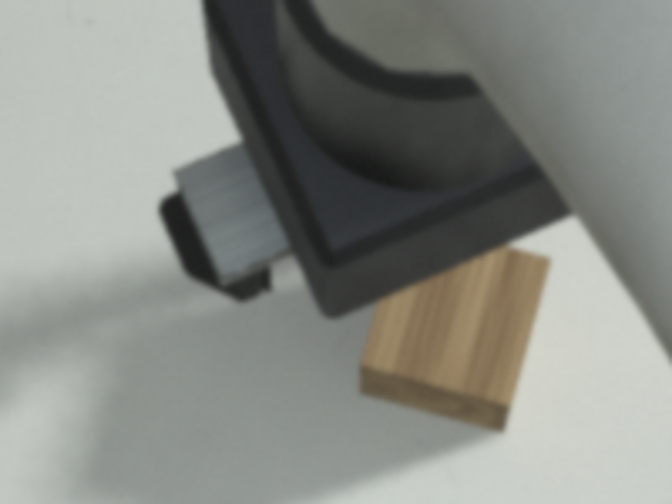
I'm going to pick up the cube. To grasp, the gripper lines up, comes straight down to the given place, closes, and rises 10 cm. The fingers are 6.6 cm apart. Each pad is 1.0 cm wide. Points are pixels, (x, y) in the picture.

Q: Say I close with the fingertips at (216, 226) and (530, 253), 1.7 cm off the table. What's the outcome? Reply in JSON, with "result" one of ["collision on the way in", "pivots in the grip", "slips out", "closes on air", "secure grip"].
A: {"result": "collision on the way in"}
